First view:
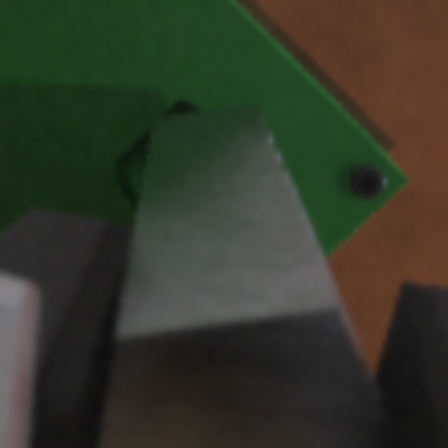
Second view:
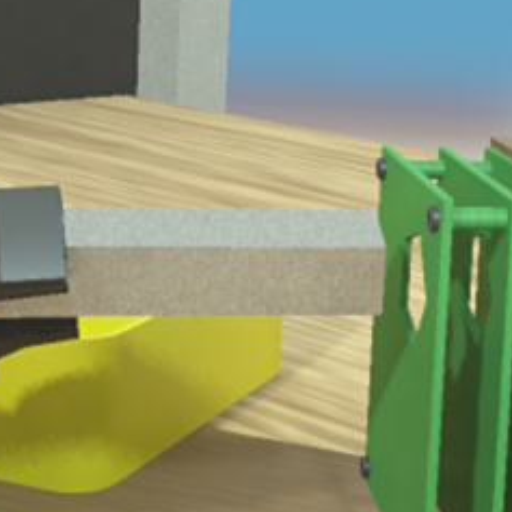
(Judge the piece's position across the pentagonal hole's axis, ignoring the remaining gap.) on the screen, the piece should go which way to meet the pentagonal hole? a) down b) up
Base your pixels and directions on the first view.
a

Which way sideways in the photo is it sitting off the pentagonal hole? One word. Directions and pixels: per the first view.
right
